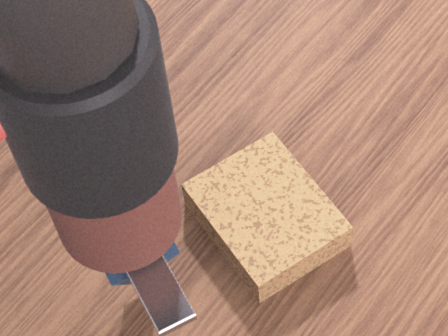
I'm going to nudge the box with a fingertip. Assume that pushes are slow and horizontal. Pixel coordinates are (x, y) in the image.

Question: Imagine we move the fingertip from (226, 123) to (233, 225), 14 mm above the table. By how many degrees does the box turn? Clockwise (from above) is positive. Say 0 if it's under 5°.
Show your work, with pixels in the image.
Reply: In the image, it goes mostly down.
The center of mass is at (266, 214).
The push's line passes left of the center of mass.
Pushing down, left of the center of mass, turns it counterclockwise.
Answer: -23
